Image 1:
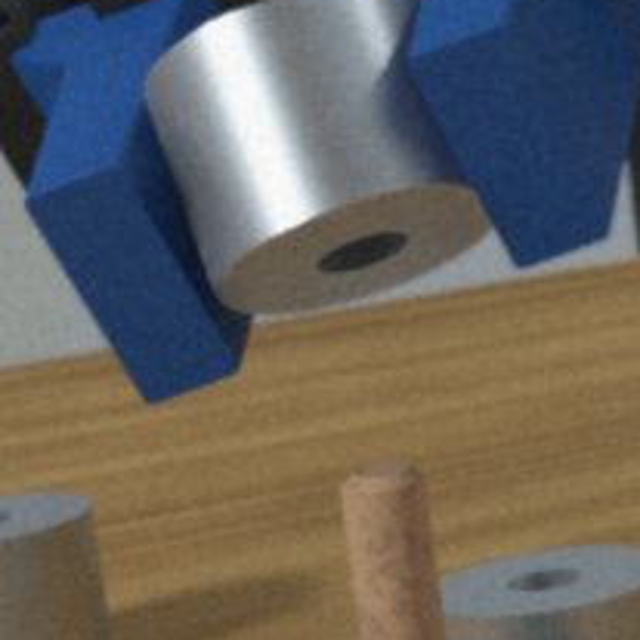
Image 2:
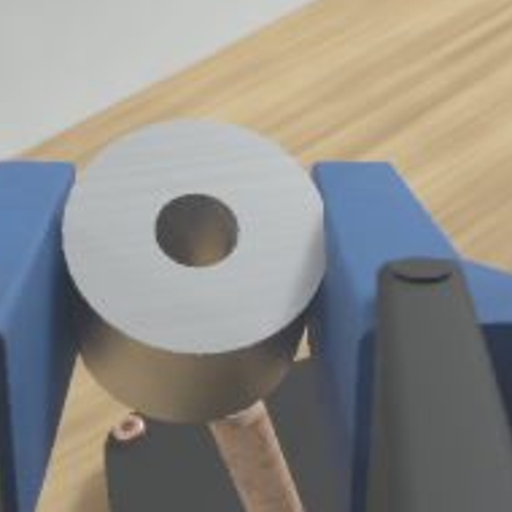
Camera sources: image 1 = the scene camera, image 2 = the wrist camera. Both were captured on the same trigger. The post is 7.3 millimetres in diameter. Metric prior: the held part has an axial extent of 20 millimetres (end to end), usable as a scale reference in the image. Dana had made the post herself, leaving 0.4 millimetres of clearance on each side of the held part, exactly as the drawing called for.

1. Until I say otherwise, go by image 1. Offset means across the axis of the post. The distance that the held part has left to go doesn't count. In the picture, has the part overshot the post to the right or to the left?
It has overshot to the right.
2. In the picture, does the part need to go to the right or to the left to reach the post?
It needs to go to the left.
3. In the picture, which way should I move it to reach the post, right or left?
left
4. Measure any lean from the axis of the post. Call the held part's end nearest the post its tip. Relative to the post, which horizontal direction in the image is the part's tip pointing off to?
Right
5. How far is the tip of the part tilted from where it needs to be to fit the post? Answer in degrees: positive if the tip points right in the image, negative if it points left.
+11.3°
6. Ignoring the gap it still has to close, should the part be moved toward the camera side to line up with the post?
Yes
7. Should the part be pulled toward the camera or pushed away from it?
pulled
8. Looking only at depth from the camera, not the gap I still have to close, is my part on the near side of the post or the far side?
It's on the far side.
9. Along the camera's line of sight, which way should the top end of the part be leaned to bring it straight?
Toward the camera
